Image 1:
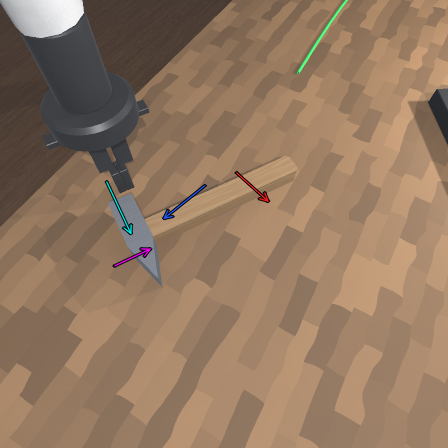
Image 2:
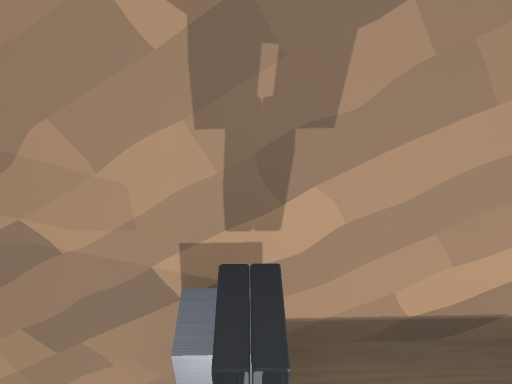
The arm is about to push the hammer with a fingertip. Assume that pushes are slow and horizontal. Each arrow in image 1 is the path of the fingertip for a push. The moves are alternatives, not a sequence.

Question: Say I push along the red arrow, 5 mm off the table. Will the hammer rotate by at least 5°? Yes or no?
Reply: Yes

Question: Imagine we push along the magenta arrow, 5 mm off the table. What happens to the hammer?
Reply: It slides, and turns counterclockwise by about 20° (seen from above).

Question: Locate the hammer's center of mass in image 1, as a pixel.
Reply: (146, 229)
